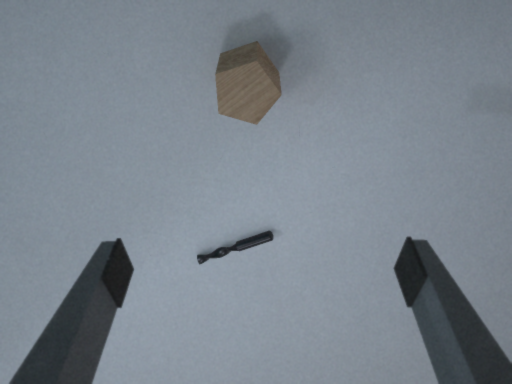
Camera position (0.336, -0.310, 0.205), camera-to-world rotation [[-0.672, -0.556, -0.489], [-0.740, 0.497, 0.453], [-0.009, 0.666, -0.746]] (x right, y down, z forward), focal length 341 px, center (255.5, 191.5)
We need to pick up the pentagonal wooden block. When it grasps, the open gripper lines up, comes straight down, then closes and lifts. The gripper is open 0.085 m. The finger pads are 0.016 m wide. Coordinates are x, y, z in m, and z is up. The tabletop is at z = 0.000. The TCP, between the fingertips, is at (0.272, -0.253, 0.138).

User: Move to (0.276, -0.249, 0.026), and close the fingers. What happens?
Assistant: It's held firmly, and lifts cleanly.
